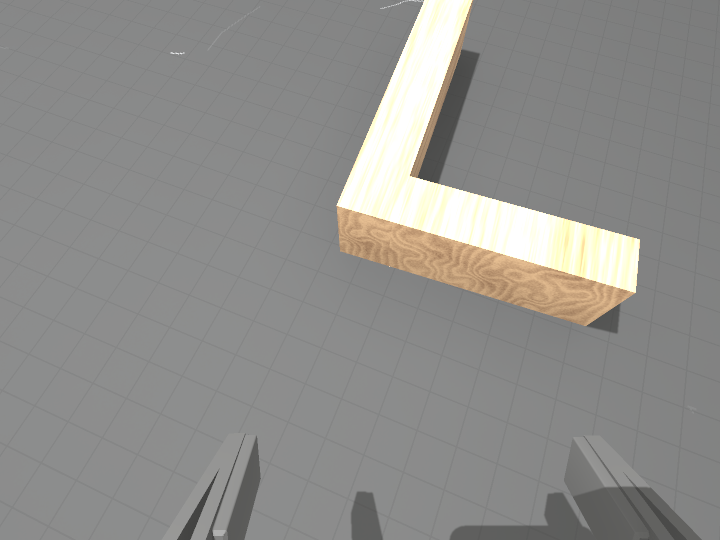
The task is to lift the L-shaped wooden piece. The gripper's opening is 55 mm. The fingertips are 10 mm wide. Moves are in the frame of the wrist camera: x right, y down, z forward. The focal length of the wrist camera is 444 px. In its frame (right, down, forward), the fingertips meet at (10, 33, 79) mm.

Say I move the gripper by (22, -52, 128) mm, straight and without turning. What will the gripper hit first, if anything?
The L-shaped wooden piece
